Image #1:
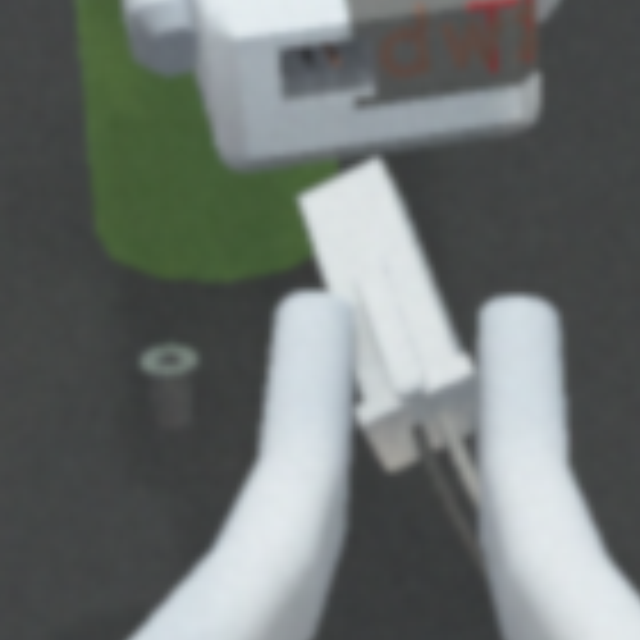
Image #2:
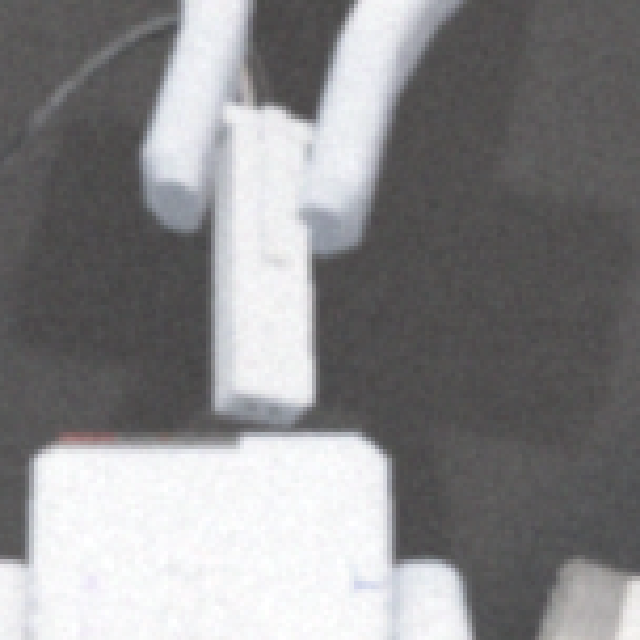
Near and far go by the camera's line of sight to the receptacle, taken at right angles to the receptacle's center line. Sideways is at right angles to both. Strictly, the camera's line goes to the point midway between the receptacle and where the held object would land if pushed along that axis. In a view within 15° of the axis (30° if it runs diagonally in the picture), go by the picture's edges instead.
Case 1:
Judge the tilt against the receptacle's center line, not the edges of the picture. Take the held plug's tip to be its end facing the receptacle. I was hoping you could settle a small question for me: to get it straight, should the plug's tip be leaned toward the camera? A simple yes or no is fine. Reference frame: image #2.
No
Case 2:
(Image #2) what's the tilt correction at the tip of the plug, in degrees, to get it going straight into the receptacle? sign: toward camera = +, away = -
-6°
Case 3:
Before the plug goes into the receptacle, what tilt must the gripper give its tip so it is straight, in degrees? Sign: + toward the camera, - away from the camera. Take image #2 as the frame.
-6°
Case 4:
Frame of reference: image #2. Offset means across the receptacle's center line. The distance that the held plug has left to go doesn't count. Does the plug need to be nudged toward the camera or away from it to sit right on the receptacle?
Toward it
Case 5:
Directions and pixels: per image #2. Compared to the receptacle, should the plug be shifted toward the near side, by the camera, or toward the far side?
Toward the near side, 8 mm.
